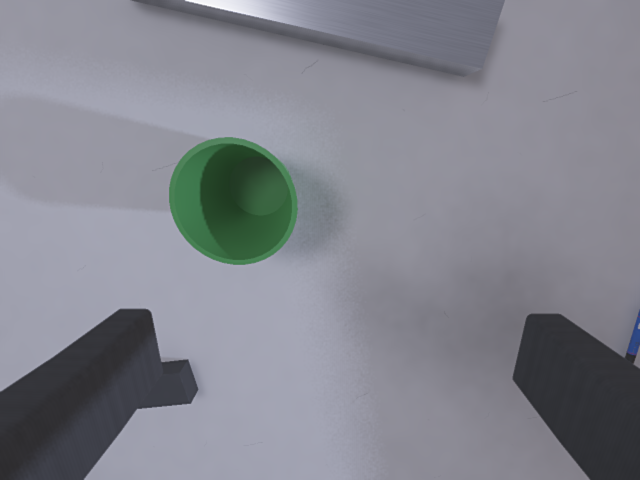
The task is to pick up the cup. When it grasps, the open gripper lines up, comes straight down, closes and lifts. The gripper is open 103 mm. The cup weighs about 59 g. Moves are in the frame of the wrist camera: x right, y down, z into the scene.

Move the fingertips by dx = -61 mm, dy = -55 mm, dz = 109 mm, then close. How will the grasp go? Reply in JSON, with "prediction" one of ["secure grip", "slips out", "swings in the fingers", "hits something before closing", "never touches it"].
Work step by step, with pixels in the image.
Open fingertips: [149, 200] and [310, 200]
Their height above the table: 72 mm
Way in: clear.
The fingers overlap it by 5 mm from their tips.
Width at the pads: 79 mm
Once gripped, the pads press on it head-on.
Weight: about 59 g
Center of mass: [249, 193], 4 mm horizontally from the middle of where it's gripped
The pads can hold that.
Answer: {"prediction": "secure grip"}

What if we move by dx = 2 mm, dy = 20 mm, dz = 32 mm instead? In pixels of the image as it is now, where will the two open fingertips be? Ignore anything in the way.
[205, 367] and [471, 372]
